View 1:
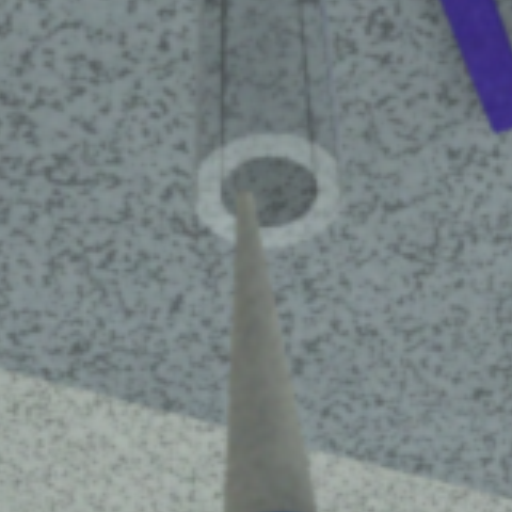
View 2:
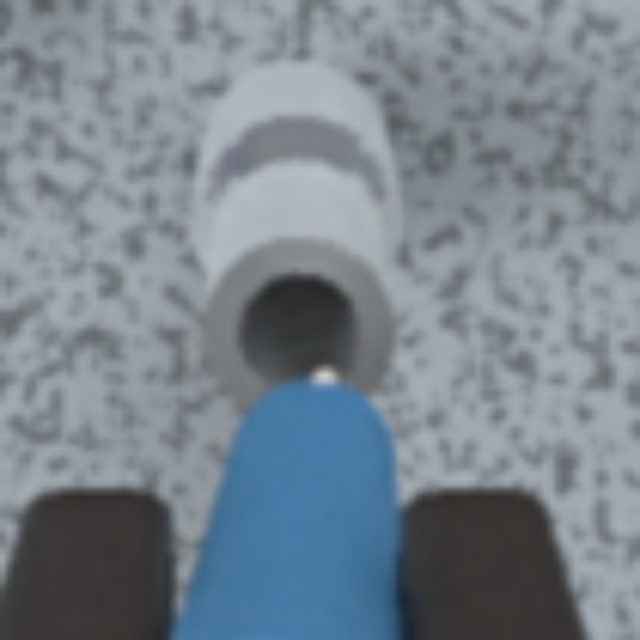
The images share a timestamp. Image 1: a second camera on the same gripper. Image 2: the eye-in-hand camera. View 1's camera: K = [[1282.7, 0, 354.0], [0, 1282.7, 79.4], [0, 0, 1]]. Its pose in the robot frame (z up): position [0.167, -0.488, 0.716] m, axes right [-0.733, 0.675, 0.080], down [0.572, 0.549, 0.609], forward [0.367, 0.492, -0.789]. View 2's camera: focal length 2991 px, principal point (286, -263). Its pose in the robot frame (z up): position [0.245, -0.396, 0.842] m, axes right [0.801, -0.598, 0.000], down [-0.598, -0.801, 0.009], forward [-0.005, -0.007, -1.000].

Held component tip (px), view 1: (244, 194)
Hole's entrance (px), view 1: (269, 192)
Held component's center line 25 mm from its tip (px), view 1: (265, 449)
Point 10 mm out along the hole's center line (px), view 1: (272, 274)
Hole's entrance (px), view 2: (299, 333)
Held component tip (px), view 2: (325, 379)
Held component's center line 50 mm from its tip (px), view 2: (305, 521)
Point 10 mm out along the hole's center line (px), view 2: (299, 364)
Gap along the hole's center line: 2.8 mm
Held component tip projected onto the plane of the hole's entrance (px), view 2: (324, 370)
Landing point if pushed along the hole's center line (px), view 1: (244, 173)

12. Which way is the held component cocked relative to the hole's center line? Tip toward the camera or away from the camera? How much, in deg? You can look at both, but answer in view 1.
Toward, 4°

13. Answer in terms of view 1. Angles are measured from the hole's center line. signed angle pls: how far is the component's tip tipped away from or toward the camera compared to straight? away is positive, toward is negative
-4°

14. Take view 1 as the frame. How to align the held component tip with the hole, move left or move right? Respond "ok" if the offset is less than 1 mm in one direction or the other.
Right

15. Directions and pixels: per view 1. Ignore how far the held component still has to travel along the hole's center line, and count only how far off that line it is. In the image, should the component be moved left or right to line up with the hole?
Right

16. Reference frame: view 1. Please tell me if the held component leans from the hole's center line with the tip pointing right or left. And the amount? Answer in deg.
Left, 2°

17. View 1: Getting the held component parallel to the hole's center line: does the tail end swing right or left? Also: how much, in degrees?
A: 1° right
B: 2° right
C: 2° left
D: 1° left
C

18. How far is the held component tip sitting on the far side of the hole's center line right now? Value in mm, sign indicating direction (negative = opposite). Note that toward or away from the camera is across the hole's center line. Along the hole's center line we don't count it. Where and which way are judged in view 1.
-2.4

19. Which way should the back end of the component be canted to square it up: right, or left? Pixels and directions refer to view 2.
It should be canted right.

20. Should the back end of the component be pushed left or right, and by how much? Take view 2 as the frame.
Right, 2°
